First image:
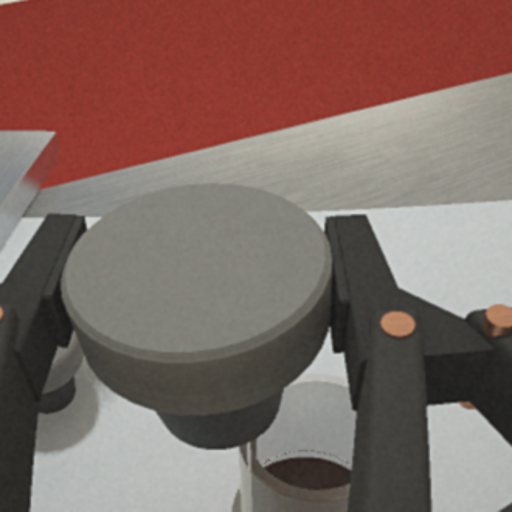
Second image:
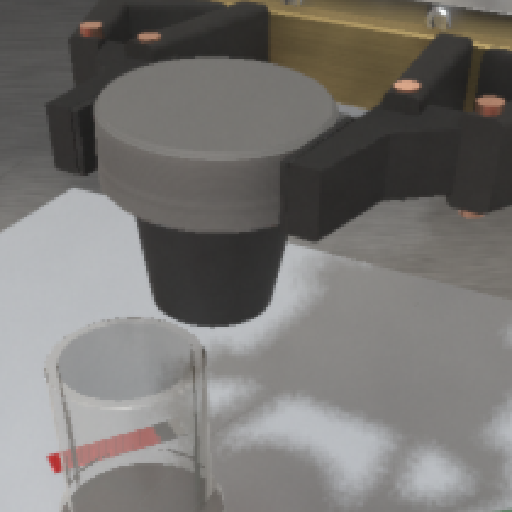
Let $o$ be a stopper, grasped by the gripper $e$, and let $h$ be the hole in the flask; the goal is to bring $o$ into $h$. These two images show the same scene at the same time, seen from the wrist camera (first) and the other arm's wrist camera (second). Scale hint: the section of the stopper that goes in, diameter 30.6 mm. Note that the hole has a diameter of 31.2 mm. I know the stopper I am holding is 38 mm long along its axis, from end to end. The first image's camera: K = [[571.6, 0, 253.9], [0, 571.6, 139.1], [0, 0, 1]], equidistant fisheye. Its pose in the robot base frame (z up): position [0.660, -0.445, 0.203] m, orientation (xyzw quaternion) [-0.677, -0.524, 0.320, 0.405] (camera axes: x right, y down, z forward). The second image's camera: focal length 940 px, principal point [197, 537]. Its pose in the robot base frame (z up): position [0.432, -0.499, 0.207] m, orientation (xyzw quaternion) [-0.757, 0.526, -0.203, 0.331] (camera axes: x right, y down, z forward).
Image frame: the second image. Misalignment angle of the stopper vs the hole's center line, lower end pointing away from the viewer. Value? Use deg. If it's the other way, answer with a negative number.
2

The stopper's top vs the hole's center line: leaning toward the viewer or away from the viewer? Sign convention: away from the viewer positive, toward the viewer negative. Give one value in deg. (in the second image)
-2

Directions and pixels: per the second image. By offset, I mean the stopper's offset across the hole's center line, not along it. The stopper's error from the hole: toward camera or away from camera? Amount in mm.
Toward camera, 9.6 mm.

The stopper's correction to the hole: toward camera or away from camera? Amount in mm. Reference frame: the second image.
Away from camera, 9.6 mm.

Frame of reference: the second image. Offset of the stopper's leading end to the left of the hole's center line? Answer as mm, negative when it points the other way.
-19.6
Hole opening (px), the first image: [317, 432]
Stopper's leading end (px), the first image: [219, 399]
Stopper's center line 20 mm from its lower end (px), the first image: [206, 333]
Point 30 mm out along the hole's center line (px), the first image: [327, 349]
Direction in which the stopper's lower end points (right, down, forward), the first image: [0.07, 0.88, 0.47]
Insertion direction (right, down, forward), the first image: [0.01, 0.88, 0.47]
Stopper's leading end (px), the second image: [212, 293]
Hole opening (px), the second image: [125, 359]
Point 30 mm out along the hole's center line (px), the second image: [111, 235]
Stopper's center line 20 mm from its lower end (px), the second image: [214, 200]
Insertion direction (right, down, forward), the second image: [0.04, 0.71, 0.70]
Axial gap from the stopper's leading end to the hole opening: 20.7 mm
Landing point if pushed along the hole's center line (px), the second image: [214, 377]
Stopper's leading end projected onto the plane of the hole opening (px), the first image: [224, 451]
